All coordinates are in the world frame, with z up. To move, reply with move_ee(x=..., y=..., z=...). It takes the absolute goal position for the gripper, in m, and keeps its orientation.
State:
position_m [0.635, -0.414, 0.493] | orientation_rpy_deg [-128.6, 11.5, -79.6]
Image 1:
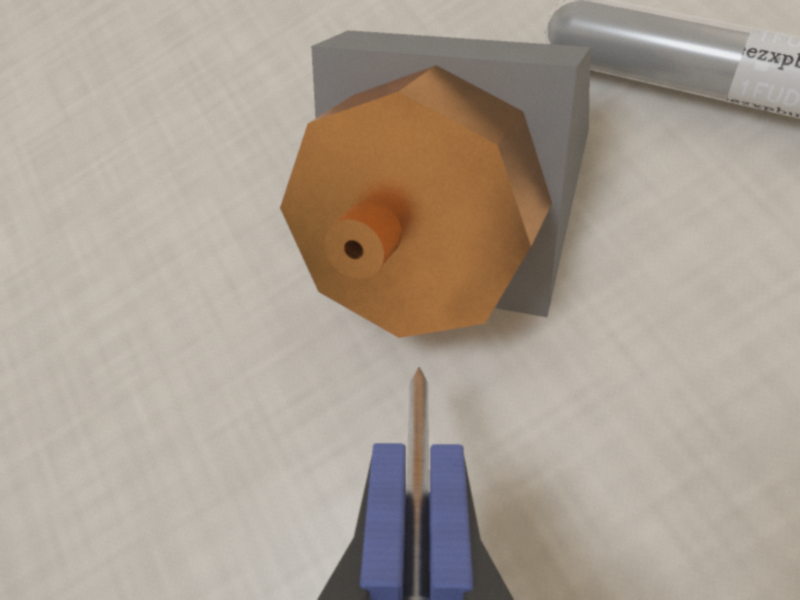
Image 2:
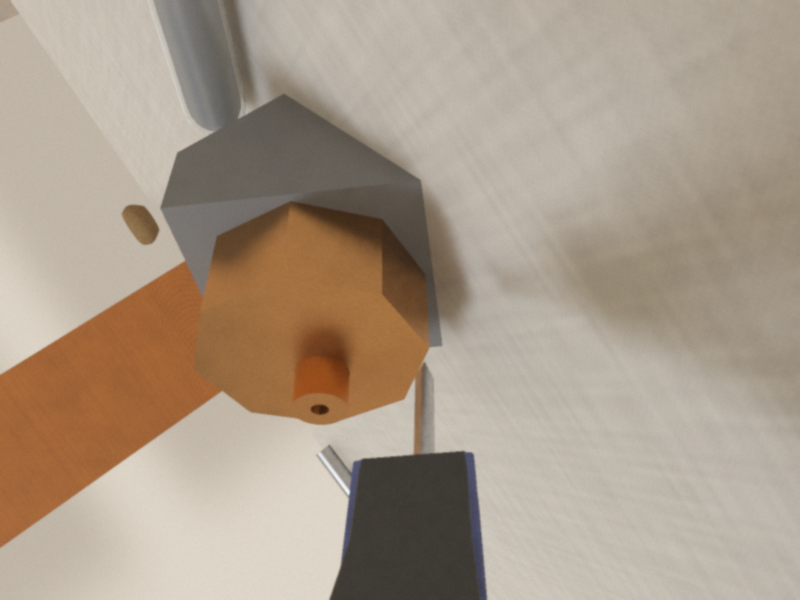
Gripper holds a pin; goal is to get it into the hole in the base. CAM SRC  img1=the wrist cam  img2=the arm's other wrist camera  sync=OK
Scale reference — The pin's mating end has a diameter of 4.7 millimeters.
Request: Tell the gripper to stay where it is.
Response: move_ee(x=0.635, y=-0.414, z=0.493)
